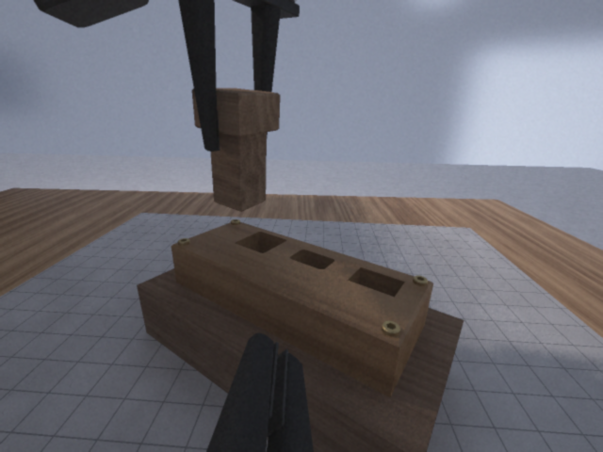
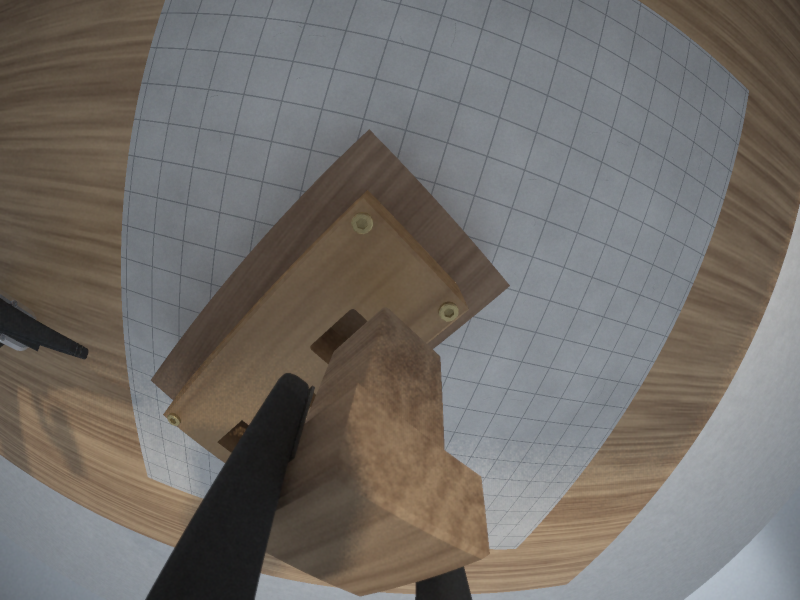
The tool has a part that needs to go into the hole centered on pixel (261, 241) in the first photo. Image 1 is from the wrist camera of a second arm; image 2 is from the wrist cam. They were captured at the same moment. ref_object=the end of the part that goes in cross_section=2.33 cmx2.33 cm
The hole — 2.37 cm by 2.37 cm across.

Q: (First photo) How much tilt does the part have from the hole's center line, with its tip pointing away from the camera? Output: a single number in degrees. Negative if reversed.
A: 5
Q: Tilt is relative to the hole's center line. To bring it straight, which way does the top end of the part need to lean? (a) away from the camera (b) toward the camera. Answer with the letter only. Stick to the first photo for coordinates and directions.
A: a
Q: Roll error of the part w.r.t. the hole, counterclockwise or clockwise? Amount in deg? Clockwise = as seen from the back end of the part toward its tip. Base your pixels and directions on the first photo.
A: counterclockwise, 2°
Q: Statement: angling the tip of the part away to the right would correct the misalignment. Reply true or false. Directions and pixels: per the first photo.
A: true
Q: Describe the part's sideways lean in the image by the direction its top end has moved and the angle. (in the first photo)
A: Right, 2°
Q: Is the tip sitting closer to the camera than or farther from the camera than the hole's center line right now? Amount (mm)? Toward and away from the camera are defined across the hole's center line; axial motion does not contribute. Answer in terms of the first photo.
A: farther, 11.8 mm
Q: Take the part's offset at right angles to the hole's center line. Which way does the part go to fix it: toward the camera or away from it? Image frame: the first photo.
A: Toward the camera, 11.8 mm.
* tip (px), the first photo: (240, 202)
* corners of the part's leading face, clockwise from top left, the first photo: (215, 202), (239, 193), (263, 201), (241, 211)
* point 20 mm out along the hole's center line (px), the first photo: (260, 211)
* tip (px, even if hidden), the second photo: (386, 354)
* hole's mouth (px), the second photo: (353, 349)
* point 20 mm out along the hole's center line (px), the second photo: (348, 380)
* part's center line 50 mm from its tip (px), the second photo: (361, 491)
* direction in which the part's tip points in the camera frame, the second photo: [0.07, -0.38, 0.92]
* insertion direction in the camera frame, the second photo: [-0.02, -0.36, 0.93]
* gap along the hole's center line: 22.4 mm
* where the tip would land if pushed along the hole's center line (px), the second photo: (386, 321)
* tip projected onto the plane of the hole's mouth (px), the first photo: (242, 234)
